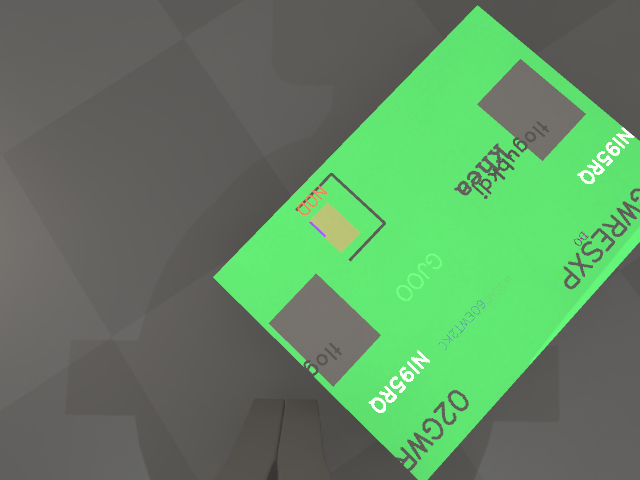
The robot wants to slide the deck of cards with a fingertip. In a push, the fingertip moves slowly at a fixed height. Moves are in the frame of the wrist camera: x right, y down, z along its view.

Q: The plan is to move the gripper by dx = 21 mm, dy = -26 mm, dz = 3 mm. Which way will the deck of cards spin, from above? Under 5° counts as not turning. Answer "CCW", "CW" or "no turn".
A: no turn
